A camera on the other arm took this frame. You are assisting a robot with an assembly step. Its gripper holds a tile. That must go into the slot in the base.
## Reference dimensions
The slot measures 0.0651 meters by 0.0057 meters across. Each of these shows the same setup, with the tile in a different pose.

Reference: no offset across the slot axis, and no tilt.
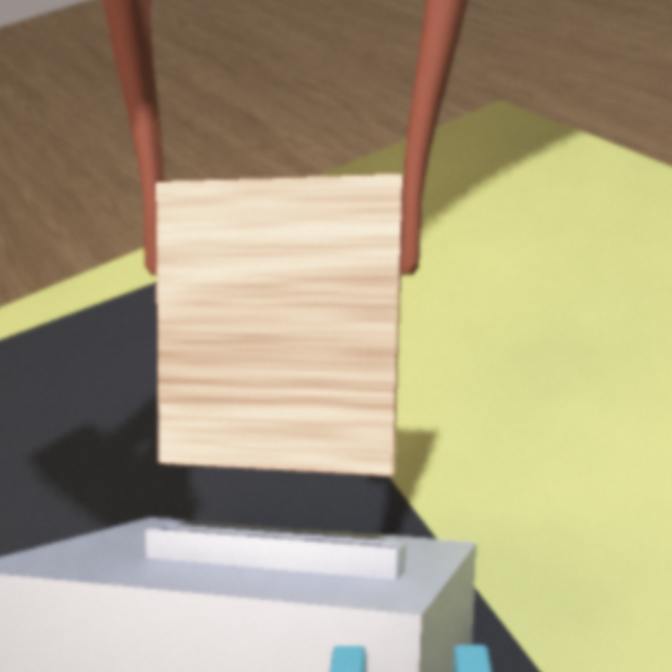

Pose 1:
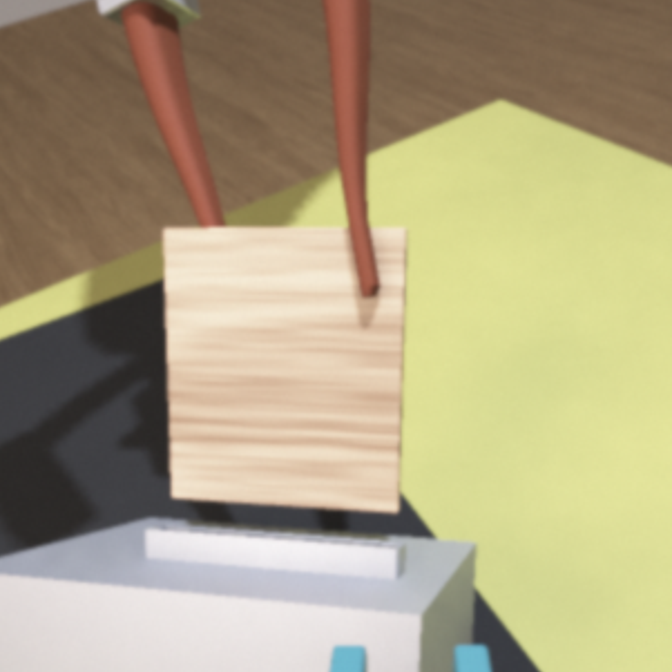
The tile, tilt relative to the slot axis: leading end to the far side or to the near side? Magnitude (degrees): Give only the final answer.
Far side, 3.1°
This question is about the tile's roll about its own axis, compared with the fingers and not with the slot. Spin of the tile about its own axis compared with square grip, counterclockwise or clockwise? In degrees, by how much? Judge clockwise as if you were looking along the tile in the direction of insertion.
Counterclockwise, 13.5°
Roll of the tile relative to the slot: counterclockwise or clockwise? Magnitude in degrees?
Counterclockwise, 1.9°
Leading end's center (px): (283, 503)
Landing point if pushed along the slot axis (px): (283, 531)

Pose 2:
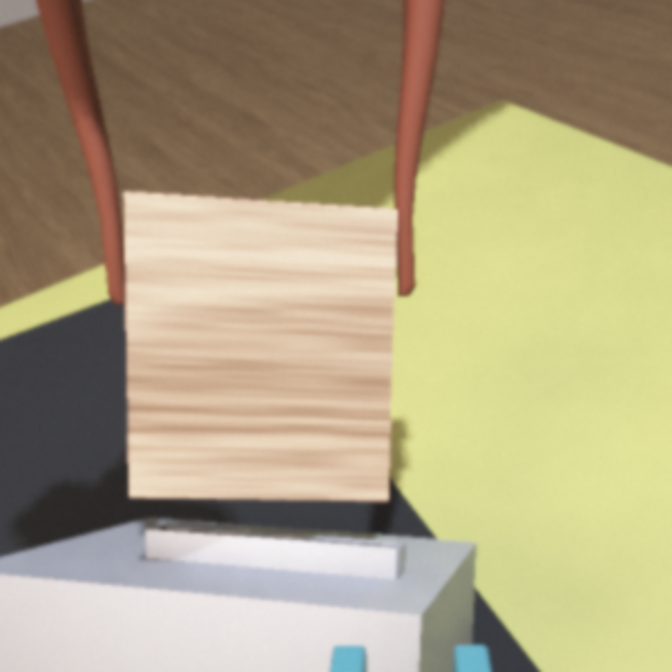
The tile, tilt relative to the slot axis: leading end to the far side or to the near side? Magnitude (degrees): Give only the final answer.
0.0°
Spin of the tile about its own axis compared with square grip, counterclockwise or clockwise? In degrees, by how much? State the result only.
Clockwise, 0.7°
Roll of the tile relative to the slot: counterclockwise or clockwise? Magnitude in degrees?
Counterclockwise, 20.9°
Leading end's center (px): (261, 498)
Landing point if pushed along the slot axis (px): (261, 540)

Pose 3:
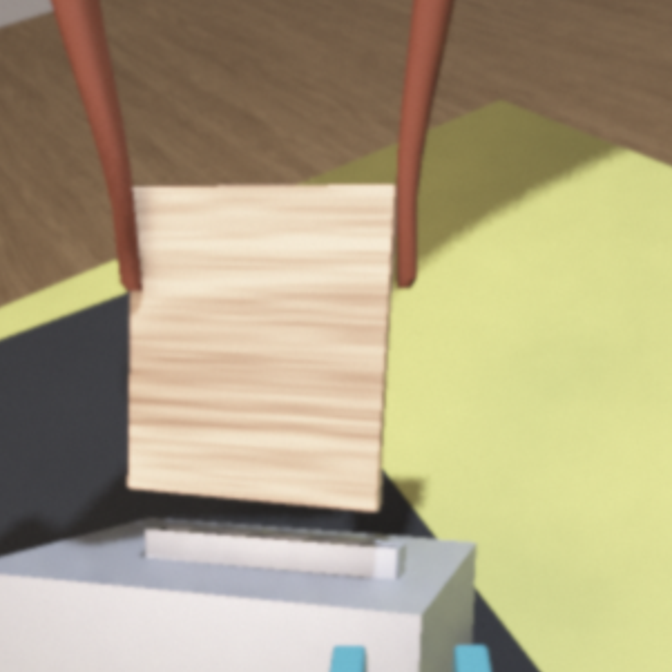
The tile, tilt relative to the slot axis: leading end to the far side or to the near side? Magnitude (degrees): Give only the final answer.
0.0°
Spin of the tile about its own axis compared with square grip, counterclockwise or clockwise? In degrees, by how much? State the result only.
Clockwise, 7.8°
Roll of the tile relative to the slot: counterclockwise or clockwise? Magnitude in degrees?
Clockwise, 1.4°
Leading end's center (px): (250, 498)
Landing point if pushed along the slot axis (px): (249, 547)

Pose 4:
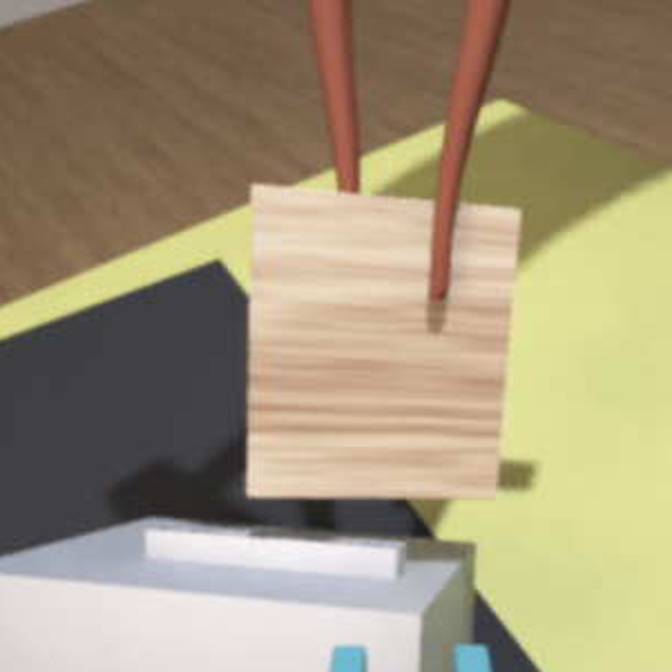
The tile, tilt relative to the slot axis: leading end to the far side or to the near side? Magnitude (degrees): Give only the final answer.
Far side, 4.5°
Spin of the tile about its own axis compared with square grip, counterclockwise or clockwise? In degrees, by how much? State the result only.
Counterclockwise, 26.2°
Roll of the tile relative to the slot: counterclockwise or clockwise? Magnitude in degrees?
Counterclockwise, 26.2°
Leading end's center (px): (374, 496)
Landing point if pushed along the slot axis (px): (373, 543)

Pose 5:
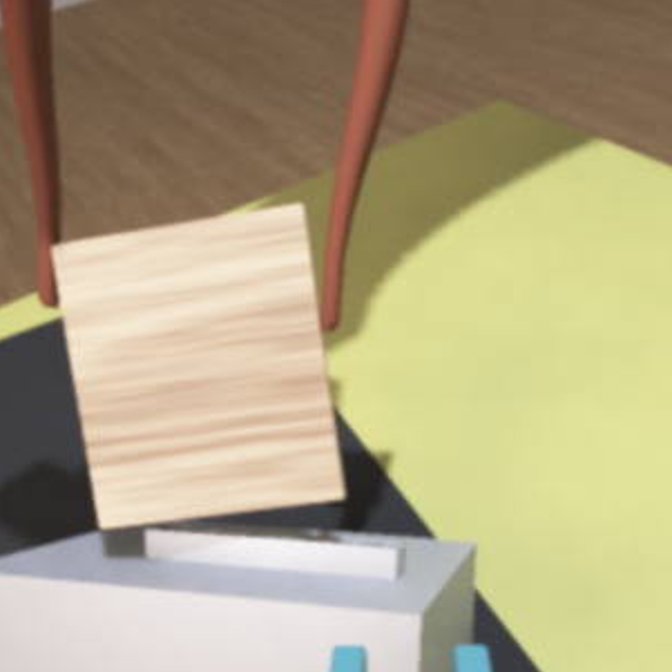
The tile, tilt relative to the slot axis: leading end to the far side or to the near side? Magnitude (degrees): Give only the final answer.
Near side, 3.7°
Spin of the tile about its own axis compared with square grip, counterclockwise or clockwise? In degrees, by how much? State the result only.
Clockwise, 0.2°
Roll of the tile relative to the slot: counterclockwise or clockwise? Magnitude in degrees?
Counterclockwise, 7.6°
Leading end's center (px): (221, 513)
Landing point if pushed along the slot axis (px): (221, 538)

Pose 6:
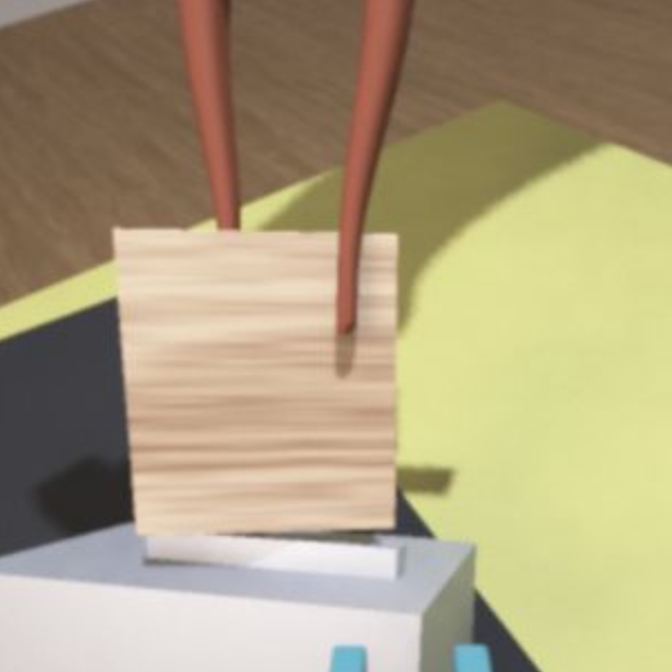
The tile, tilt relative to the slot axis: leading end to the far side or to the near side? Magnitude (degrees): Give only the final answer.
Far side, 5.9°
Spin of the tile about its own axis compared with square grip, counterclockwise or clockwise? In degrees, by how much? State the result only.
Counterclockwise, 21.3°
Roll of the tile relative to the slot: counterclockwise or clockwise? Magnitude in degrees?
Counterclockwise, 21.3°
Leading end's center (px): (268, 530)
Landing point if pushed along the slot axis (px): (268, 541)

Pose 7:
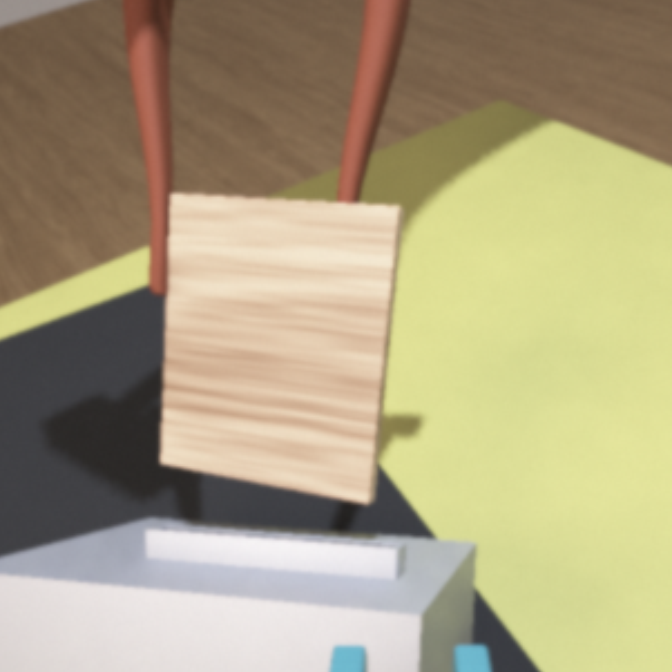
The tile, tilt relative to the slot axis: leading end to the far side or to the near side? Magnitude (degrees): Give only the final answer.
Far side, 5.9°
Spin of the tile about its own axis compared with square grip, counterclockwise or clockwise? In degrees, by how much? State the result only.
Clockwise, 8.4°
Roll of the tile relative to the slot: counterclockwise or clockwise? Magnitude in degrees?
Clockwise, 8.2°
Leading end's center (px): (262, 481)
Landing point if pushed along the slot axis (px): (262, 531)
